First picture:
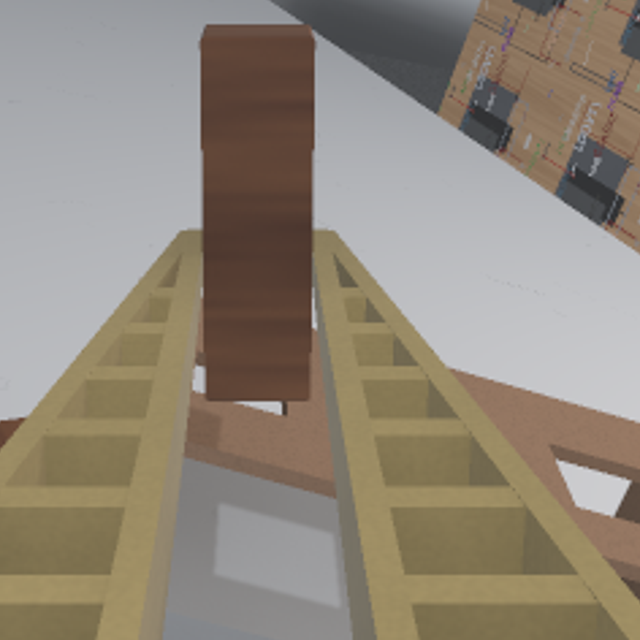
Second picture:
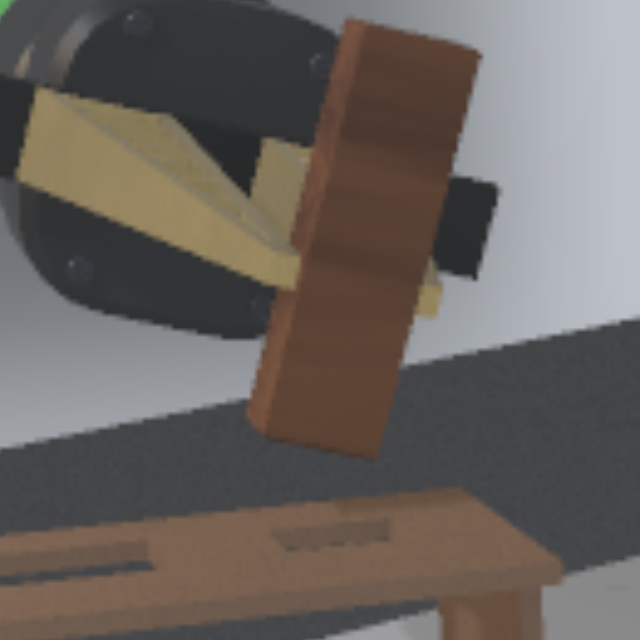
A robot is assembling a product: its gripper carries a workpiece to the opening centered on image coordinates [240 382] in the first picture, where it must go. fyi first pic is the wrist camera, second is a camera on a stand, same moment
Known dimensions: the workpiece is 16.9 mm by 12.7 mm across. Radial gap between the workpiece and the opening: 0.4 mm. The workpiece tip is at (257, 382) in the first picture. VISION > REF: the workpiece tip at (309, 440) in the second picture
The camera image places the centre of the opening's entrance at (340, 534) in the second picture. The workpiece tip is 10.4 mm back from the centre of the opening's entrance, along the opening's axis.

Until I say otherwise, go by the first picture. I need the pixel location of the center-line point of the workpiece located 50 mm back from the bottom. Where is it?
(257, 89)
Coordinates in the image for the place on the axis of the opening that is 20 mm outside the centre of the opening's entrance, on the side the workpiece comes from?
(273, 288)
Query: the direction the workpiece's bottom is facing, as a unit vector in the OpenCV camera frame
[0.00, 0.97, 0.23]
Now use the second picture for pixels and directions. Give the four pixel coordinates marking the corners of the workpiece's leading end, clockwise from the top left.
(248, 420), (353, 442), (372, 460), (264, 438)
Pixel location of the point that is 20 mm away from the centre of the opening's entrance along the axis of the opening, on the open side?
(331, 391)
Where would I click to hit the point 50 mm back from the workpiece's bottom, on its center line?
(396, 98)
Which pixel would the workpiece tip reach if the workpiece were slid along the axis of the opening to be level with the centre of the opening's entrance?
(314, 511)
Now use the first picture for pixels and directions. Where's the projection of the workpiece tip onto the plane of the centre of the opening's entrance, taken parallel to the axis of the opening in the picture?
(239, 434)
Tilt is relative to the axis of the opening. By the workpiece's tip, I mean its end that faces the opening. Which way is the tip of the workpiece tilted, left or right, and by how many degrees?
Right, 17.7 degrees
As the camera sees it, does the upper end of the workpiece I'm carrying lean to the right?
No
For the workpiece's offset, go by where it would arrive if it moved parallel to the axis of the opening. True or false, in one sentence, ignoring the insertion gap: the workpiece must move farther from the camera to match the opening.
True, it must move farther from the camera.
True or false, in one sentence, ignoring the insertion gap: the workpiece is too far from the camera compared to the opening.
False, it is not too far from the camera.
